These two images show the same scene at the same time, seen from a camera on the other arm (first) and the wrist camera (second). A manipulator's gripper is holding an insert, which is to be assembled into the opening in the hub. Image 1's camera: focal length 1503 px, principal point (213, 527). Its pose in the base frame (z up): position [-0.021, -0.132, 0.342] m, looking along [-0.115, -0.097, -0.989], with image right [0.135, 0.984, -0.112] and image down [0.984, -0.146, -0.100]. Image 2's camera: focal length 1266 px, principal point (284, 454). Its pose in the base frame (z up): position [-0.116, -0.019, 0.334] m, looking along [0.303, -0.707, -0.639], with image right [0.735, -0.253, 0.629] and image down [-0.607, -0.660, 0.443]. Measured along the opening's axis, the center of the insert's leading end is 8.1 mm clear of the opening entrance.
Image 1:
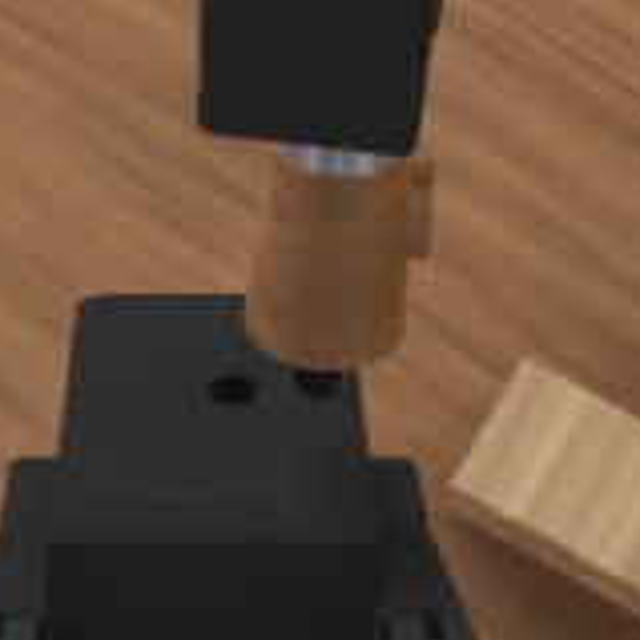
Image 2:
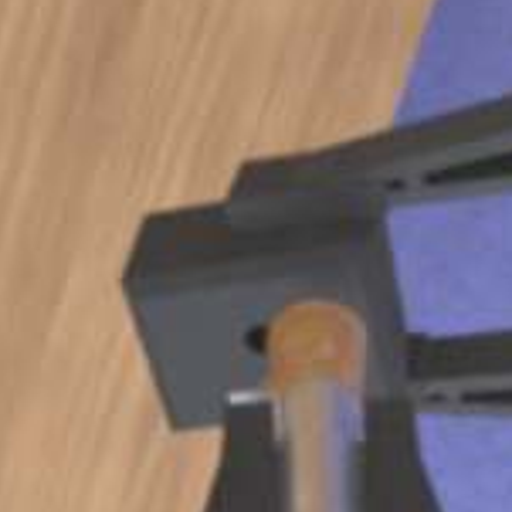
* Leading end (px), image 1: (319, 384)
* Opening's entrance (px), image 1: (234, 388)
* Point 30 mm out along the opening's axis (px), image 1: (237, 88)
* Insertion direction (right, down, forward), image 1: [0.00, 0.76, 0.65]
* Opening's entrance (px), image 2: (261, 340)
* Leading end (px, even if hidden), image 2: (316, 318)
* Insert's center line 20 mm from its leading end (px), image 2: (318, 395)
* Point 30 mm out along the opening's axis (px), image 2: (238, 462)
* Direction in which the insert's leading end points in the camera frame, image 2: [0.01, -0.58, 0.81]
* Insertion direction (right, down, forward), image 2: [0.09, -0.61, 0.79]
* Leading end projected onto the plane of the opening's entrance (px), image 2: (320, 289)
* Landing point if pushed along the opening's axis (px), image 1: (315, 458)
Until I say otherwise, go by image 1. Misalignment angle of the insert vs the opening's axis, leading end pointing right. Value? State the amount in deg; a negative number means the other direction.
-1
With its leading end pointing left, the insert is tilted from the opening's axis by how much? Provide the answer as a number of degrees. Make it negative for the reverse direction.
1
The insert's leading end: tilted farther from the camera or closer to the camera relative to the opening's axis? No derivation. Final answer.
Farther
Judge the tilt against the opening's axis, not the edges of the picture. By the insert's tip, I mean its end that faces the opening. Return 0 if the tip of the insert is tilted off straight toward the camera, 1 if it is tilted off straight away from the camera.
1
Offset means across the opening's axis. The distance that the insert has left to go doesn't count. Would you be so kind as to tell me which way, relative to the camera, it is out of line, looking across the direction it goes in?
Toward the camera
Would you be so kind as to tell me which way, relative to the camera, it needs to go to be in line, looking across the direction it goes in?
Away from the camera
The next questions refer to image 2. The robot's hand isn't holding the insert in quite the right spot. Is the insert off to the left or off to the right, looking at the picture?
It's off to the right.
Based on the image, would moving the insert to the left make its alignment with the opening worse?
No
